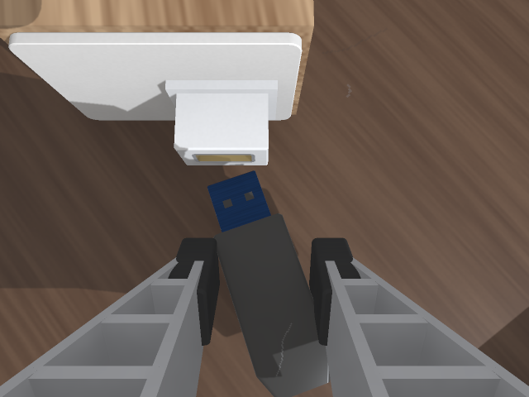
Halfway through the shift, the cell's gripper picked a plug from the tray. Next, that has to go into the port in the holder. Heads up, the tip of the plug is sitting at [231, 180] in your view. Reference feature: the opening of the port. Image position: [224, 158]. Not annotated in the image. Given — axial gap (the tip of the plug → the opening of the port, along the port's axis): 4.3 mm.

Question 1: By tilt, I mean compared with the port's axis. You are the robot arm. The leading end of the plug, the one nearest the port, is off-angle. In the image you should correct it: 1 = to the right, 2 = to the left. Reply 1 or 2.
1
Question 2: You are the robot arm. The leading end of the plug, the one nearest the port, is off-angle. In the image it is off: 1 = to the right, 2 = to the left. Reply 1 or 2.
2
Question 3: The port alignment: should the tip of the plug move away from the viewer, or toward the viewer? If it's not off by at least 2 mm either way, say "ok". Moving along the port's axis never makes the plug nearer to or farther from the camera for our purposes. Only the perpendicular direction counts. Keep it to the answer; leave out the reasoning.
Toward
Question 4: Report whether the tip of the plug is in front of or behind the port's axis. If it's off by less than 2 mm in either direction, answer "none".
Behind
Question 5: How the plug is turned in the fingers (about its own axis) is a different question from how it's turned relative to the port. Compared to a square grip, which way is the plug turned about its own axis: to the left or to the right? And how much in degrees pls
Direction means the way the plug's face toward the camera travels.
0.6° left
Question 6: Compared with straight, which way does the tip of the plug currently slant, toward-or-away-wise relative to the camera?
Away from the camera
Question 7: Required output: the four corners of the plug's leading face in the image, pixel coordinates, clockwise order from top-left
[206, 185], [254, 169], [255, 175], [209, 190]
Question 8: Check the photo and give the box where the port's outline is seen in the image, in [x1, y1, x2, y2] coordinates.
[194, 154, 252, 161]
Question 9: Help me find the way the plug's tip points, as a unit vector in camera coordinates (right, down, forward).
[-0.33, -0.91, 0.23]
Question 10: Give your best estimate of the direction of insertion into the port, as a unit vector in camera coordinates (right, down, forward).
[0.00, -0.98, 0.19]
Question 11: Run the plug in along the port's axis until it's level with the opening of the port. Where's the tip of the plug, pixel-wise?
[232, 163]
